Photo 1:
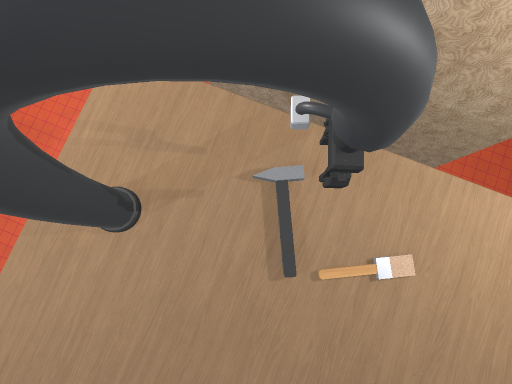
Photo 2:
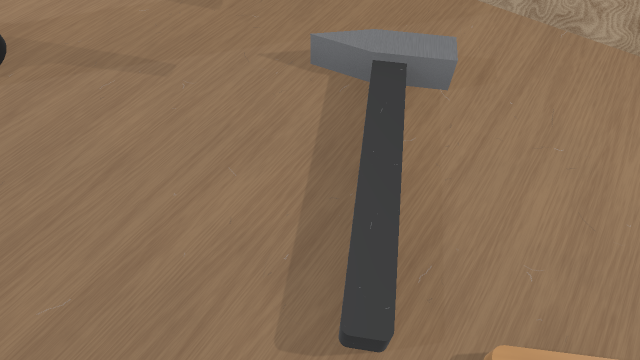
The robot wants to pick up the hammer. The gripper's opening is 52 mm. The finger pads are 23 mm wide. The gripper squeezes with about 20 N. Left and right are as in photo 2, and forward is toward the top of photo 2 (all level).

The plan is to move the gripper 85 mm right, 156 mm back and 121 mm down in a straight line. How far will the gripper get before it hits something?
About 205 mm
